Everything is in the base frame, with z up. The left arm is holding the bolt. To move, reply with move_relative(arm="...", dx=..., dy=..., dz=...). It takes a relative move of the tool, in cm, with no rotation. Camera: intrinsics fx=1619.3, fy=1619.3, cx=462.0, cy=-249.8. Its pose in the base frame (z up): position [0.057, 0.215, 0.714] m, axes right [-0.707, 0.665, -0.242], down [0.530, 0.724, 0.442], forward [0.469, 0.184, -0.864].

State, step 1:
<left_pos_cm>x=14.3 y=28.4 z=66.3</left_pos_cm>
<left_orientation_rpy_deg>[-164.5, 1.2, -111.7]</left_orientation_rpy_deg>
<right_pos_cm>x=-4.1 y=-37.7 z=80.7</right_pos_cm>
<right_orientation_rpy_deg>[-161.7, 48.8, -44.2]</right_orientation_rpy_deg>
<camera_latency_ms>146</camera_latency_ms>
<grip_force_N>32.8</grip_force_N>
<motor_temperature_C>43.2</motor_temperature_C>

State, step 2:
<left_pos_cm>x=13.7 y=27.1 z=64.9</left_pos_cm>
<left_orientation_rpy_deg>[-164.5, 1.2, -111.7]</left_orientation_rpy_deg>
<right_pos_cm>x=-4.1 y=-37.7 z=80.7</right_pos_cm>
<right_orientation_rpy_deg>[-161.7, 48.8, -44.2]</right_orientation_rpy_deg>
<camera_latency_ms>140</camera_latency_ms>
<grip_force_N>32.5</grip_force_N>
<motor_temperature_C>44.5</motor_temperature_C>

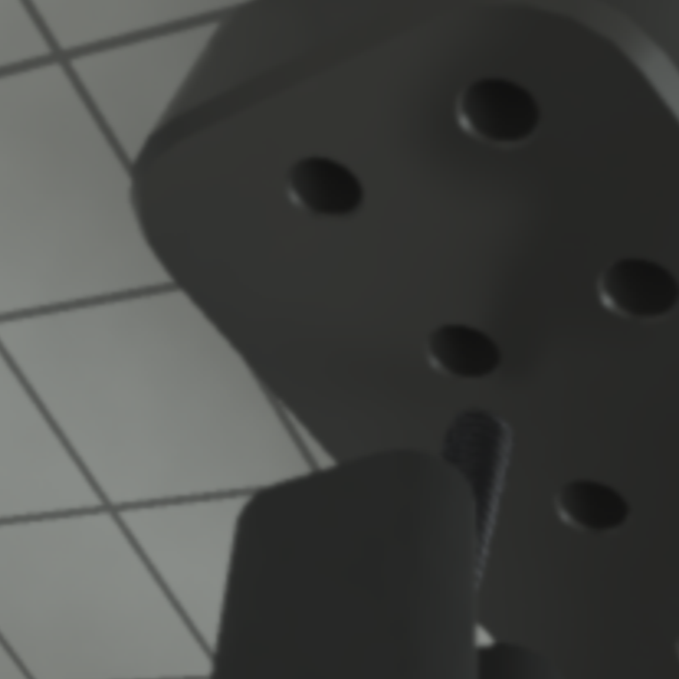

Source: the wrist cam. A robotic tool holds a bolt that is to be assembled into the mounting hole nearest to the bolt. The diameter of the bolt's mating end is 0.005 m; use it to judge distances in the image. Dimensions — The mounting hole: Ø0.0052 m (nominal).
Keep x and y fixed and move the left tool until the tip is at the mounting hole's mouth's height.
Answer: move_relative(arm="left", dx=0.0, dy=0.0, dz=-0.3)
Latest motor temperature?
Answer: 44.5 C
